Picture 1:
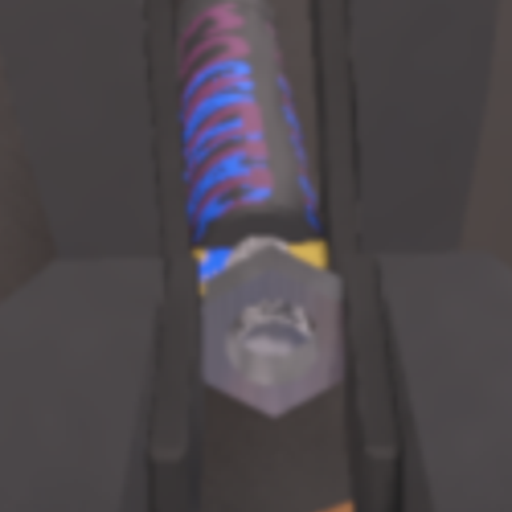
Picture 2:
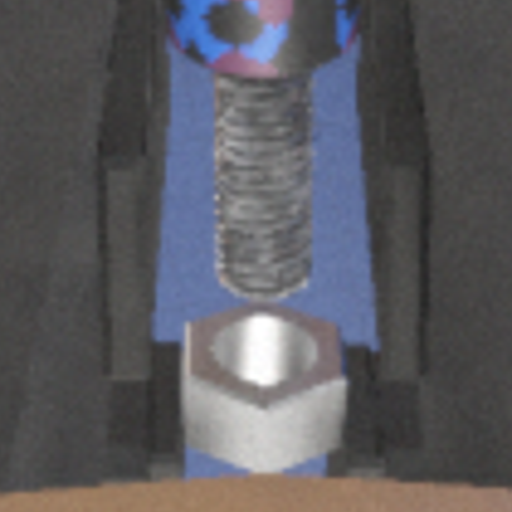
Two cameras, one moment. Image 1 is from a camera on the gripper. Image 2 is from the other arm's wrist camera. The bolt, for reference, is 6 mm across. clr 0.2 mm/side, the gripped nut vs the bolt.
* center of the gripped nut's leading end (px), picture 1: (272, 314)
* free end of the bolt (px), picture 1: (273, 354)
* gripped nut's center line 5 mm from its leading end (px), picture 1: (273, 342)
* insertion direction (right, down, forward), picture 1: [-0.04, -0.39, 0.92]
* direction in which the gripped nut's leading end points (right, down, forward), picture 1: [0.01, -0.39, 0.92]
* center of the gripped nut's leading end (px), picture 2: (265, 349)
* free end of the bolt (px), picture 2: (264, 274)
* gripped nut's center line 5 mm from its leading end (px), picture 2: (261, 414)
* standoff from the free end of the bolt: 3 mm
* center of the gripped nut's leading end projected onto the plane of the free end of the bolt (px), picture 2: (265, 315)
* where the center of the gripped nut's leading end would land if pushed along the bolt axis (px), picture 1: (270, 300)
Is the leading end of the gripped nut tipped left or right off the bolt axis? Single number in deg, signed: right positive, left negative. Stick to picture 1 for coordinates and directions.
3
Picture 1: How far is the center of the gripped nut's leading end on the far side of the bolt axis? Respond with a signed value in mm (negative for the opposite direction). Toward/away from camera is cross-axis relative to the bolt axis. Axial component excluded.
-4
